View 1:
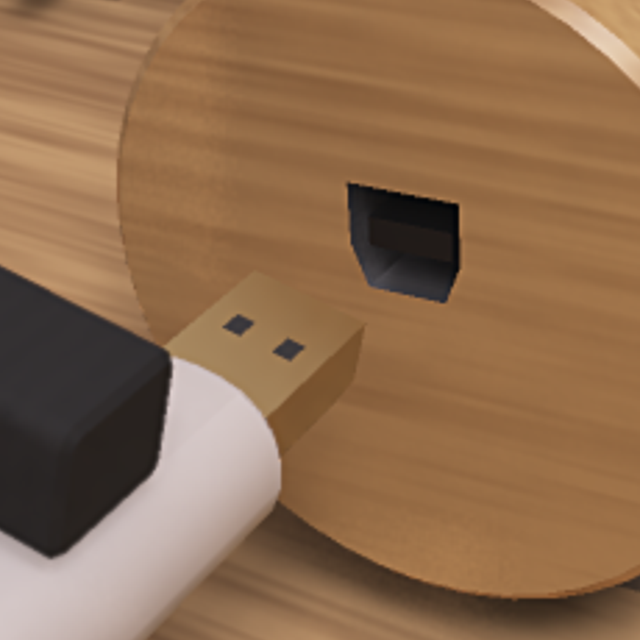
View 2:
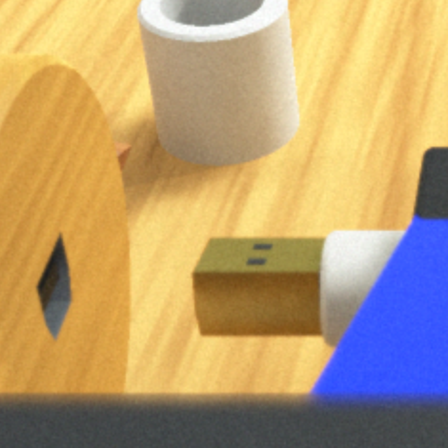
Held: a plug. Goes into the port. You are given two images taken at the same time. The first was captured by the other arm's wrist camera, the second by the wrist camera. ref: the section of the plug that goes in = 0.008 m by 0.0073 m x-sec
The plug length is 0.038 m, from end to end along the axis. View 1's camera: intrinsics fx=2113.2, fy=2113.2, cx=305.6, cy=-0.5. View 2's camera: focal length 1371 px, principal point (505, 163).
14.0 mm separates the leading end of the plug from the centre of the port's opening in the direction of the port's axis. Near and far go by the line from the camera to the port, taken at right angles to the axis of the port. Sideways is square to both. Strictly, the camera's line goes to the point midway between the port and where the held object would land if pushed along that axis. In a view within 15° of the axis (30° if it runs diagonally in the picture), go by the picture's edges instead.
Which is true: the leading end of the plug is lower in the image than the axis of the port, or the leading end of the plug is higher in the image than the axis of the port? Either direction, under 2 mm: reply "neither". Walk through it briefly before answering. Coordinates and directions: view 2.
Tip at (202, 288), port at (56, 290)
Gap along the axis ≈ 14.0 mm
Pushed straight in, it lands at (57, 288)
Its miss has a component of 1.2 px up in the image
Scale that way ≈ 10.46 px/mm
Offset = 1.2 / 10.46 = 0.1 mm
Answer: neither
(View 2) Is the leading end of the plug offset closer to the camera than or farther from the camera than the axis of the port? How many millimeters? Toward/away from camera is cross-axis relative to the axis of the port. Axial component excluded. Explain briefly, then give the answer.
View 2: tip at (202, 288), port at (56, 290)
View 1: tip at (302, 341), port at (404, 244)
Let g be the gap along the axis, d the offset away from view 2's camera, and s the offset downward in view 2
s ≈ -0.1 mm
In view 2 it looks 13.4 mm out along the axis: 0.95 g + 0.31 d = 13.4
In view 1 it looks 0.2 mm across the axis (down is positive): 1.0 d + 0.06 s = 0.2
Solving: g = 14.0 mm, d = 0.2 mm
Answer: farther, 0.2 mm
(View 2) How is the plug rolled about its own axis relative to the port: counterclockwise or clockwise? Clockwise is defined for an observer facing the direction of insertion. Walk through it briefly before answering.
Across its tip, its midline runs from (199, 254) to (205, 322)
Matched to the port, that would run from (197, 259) to (207, 317)
So it's rolled about 14° clockwise
Answer: clockwise
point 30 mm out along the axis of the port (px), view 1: (156, 472)
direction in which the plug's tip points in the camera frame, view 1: [0.50, -0.34, 0.80]
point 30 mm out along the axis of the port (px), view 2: (369, 290)
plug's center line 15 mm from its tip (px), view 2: (358, 288)
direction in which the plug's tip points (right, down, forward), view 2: [-1.00, 0.00, 0.00]
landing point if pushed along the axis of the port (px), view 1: (407, 245)
